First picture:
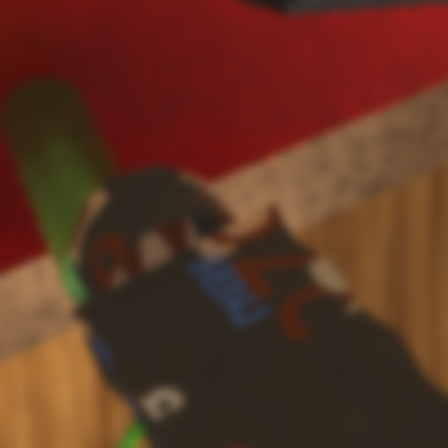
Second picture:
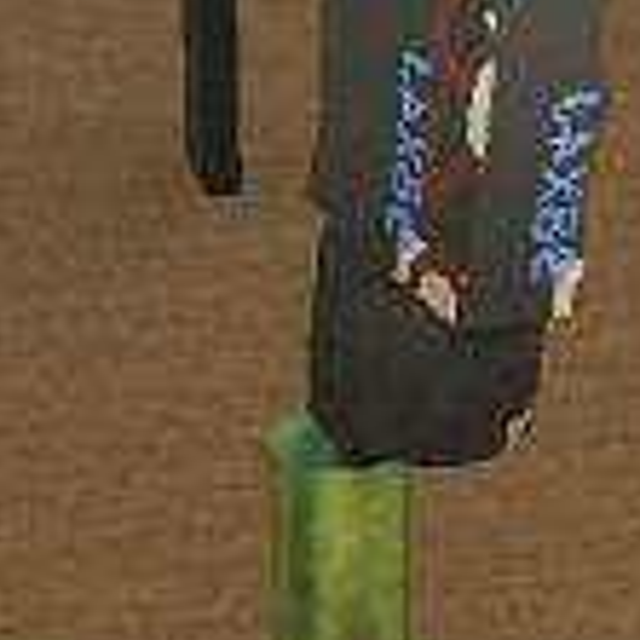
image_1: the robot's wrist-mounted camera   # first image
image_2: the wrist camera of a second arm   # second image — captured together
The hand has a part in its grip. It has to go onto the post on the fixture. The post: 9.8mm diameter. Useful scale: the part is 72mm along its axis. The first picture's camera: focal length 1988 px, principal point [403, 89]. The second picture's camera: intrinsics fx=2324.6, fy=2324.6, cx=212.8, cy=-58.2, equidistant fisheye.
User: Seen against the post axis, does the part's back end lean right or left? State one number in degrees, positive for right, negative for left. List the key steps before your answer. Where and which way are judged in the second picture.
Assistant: Leading end at [418, 410]
20 mm back along its center line: [450, 138]
If it were straight, that would be at [420, 128]
The difference has a component of 29.7 px right
At about 15.53 px/mm, that's 29.7 / 15.53 = 1.9 mm
Its back end leans asin(1.9 / 20) = 5° that way, so its leading end points left
Final answer: 5

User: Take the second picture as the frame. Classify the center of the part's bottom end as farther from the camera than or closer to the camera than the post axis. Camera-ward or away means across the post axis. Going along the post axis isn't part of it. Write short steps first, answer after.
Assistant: The second picture: leading end at [418, 410], post at [339, 413]
The first picture: leading end at [146, 238], post at [115, 279]
Let g be the gap along the axis, d the offset away from the second picture's camera, and s the offset to the right in the second picture
s ≈ 5.4 mm
In the second picture it looks 0.1 mm out along the axis: 0.91 g + 0.42 d - 0.01 s = 0.1
In the first picture it looks 4.3 mm across the axis (right is positive): -0.87 d + 0.49 s = 4.3
Solving: g = 1.0 mm, d = -1.9 mm
Final answer: Closer

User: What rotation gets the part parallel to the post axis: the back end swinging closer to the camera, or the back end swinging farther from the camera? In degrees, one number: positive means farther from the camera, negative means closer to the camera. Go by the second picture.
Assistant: 5

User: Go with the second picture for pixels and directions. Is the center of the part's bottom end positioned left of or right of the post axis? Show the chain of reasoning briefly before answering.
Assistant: Leading end at [418, 410], post at [339, 413]
Gap along the axis ≈ 1.1 mm
Pushed straight on, it lands at [418, 424]
Its miss has a component of 78.8 px right
Scale that way ≈ 14.72 px/mm
Offset = 78.8 / 14.72 = 5.4 mm
Final answer: Right

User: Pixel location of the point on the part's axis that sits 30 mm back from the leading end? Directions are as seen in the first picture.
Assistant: [264, 386]

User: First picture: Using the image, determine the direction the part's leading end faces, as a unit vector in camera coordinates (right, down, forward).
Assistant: [-0.44, -0.36, 0.82]

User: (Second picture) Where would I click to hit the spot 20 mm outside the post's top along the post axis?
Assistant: [337, 135]

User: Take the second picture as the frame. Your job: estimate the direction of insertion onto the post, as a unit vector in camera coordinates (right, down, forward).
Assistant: [0.02, 0.97, 0.23]

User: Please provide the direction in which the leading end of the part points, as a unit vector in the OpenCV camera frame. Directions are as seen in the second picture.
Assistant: [-0.07, 0.95, 0.31]

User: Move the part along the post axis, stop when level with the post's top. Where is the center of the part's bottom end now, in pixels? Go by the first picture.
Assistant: [143, 232]
